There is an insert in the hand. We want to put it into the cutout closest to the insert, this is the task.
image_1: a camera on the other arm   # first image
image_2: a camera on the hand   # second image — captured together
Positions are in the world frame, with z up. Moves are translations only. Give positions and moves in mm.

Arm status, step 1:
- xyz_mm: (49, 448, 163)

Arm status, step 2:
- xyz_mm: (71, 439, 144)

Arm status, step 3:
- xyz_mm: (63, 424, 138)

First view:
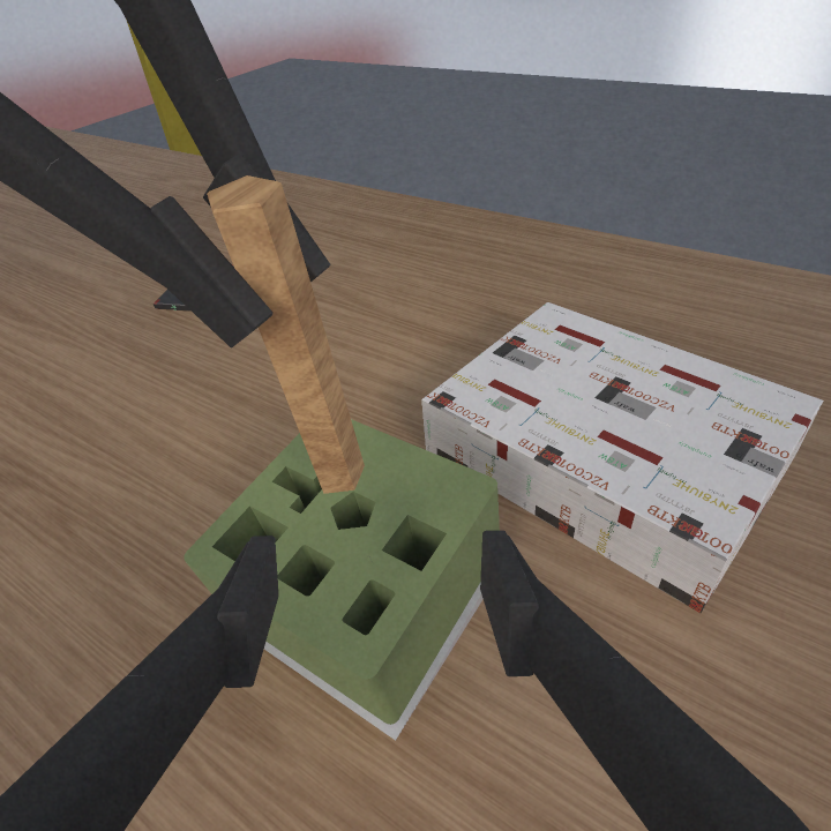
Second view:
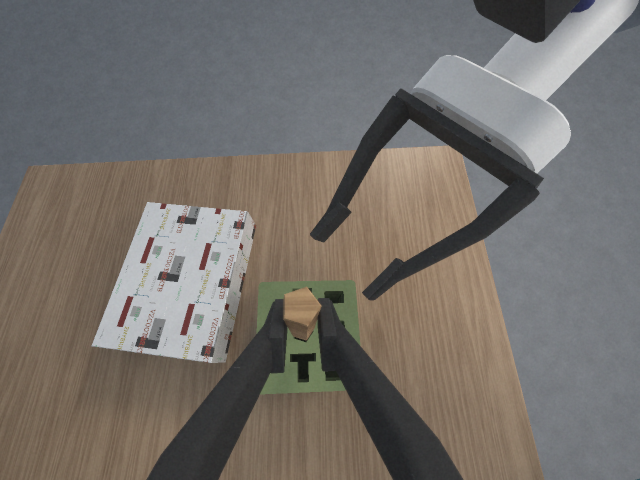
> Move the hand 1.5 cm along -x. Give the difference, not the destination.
(-15, 0, 0)
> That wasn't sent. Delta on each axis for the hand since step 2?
(-8, -15, -6)
